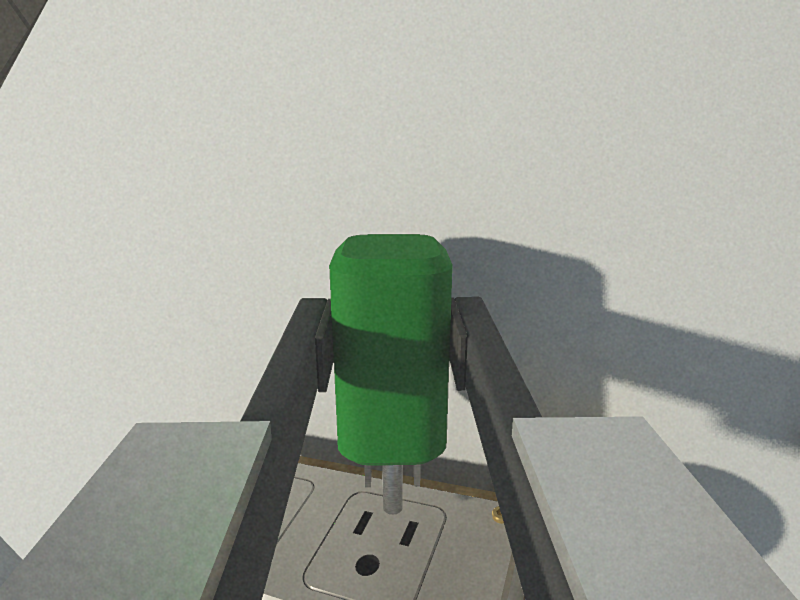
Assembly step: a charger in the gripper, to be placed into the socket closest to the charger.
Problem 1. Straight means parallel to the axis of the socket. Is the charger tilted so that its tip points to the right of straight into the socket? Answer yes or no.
no
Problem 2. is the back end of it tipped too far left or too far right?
right
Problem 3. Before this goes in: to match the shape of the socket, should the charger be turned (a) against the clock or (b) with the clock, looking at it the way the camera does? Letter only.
b
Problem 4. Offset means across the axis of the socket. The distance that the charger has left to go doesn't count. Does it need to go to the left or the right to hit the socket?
left
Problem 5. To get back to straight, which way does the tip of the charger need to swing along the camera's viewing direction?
Away from the camera
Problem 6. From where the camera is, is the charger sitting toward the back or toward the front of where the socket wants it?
back
